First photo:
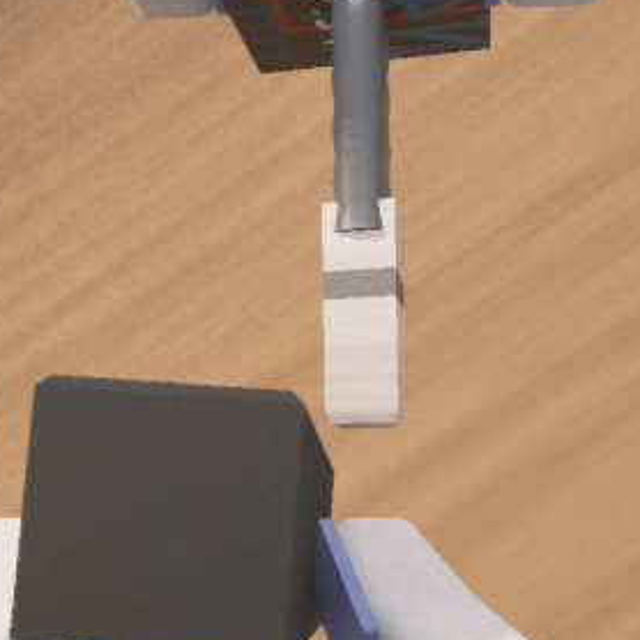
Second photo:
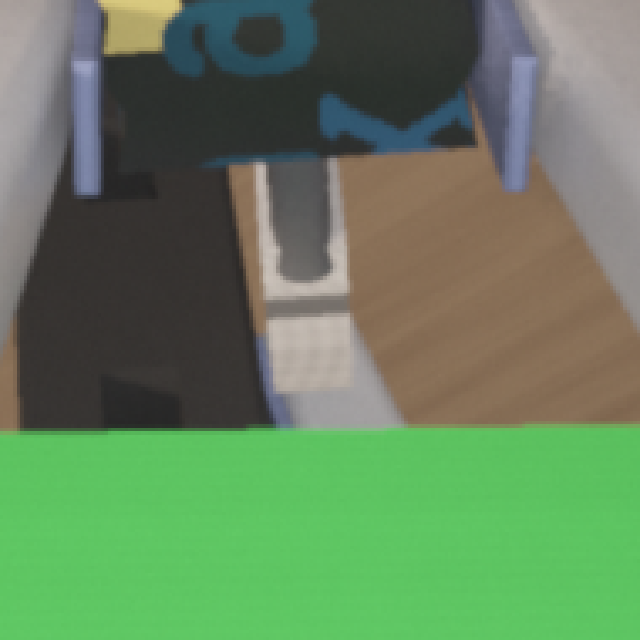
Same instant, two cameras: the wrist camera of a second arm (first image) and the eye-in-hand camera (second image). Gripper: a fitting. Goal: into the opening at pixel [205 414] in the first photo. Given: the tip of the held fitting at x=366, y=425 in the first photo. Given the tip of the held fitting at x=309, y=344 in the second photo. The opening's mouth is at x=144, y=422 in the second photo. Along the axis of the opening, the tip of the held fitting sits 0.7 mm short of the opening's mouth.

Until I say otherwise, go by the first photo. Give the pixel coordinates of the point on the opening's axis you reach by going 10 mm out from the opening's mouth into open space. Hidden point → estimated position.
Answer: x=214, y=314
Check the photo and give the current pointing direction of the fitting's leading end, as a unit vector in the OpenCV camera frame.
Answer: [0.01, 1.00, -0.04]
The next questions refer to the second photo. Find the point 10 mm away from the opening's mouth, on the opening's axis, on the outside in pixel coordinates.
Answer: x=142, y=350
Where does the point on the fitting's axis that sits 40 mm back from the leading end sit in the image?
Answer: x=287, y=40
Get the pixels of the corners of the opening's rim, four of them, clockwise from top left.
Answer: x=99, y=372, x=178, y=365, x=191, y=475, x=107, y=483
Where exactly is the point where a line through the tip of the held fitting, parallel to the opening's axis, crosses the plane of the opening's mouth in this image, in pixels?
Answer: x=309, y=349
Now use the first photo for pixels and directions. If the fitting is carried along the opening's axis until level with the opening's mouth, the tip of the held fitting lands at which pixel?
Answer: x=366, y=432
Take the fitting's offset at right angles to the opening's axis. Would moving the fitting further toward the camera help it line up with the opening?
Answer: Yes
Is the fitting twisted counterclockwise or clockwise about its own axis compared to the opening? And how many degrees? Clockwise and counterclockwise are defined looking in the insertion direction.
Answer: Clockwise, 5°
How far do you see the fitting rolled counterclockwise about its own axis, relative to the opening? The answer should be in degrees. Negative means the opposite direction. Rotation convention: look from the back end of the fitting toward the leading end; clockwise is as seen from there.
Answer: -5
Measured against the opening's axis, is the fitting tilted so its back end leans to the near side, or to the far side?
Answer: Near side
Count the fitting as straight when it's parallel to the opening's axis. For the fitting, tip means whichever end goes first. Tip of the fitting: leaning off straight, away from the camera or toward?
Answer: Away
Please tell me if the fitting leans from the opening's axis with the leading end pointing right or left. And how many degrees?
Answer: Right, 6°
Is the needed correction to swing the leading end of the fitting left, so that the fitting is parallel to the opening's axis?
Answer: Yes
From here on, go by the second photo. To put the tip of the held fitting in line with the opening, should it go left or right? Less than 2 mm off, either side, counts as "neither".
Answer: Left
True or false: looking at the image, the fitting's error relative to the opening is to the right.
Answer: True
